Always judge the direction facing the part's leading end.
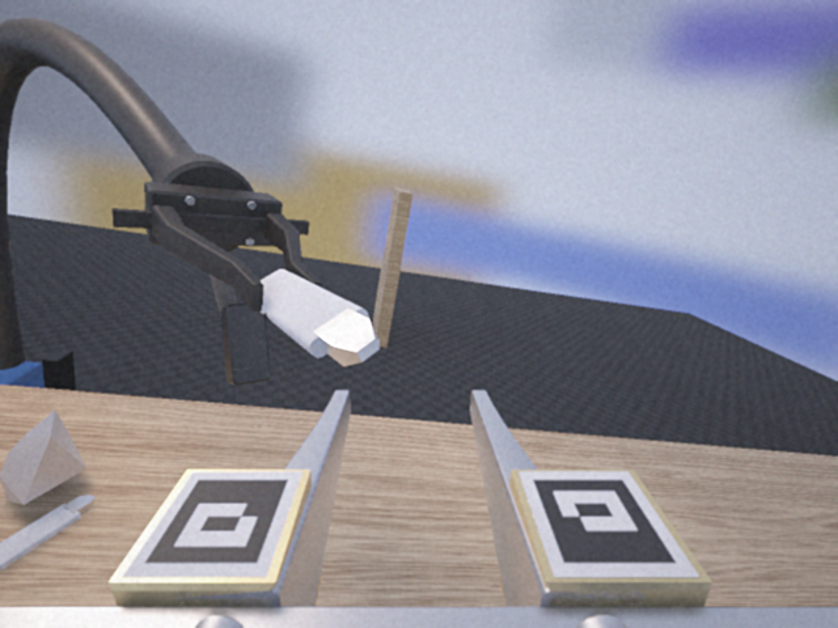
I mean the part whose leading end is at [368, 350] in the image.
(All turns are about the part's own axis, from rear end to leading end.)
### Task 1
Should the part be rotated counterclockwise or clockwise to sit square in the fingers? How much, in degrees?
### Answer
30 deg clockwise
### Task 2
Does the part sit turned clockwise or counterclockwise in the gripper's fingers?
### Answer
counterclockwise
